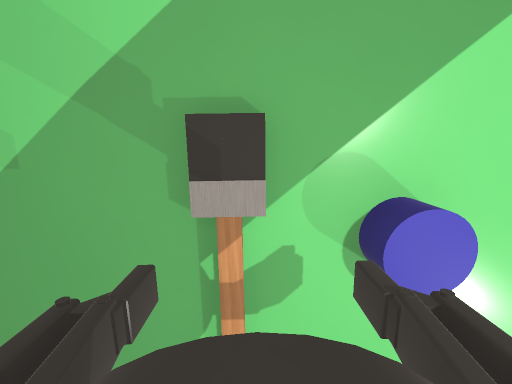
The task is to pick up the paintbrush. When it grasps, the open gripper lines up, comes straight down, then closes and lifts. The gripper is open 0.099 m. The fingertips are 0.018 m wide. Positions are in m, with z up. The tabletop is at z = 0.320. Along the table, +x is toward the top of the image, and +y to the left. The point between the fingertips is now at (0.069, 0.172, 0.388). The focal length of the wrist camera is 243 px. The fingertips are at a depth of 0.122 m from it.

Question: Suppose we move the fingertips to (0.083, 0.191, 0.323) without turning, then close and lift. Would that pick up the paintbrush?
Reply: Yes.
